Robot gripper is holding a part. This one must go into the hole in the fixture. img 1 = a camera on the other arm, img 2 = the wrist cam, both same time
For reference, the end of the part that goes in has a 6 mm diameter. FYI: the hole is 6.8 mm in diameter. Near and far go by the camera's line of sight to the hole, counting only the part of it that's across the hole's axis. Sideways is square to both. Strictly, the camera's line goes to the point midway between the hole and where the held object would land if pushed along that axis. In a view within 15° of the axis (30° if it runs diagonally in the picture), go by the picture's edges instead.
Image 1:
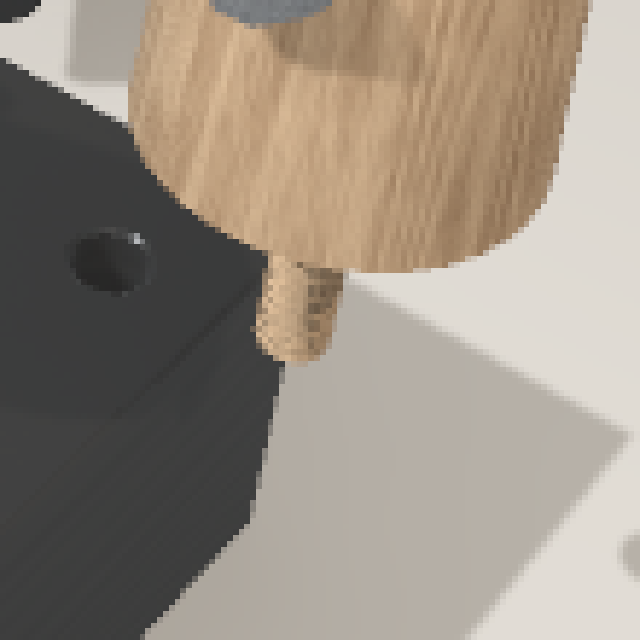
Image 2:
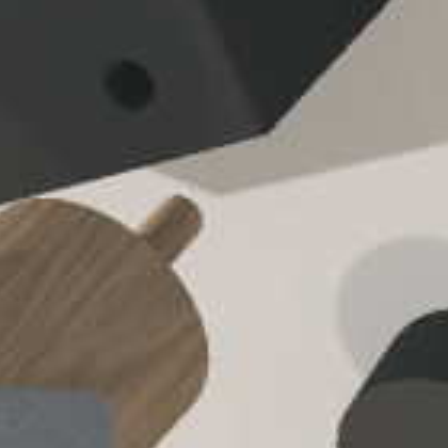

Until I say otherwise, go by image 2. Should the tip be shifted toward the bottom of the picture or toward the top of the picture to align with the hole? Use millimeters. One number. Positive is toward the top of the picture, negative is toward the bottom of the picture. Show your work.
Tip at (183, 215), hole at (129, 87)
Gap along the axis ≈ 2.2 mm
Pushed straight in, it lands at (192, 206)
Its miss has a component of 127.9 px toward the bottom of the picture
Scale that way ≈ 8.28 px/mm
Offset = 127.9 / 8.28 = 15.4 mm
Answer: 15.4
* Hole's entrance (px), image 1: (111, 259)
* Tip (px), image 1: (291, 337)
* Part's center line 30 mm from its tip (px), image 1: (355, 47)
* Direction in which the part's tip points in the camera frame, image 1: [-0.02, 0.77, 0.64]
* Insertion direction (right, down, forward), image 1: [-0.02, 0.77, 0.64]
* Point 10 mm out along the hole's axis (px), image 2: (86, 127)
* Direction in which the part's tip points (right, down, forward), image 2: [0.48, -0.62, 0.62]
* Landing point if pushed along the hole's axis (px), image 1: (287, 357)
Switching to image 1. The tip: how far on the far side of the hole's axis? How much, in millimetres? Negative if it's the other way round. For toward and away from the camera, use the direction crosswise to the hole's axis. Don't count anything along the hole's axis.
-6.9
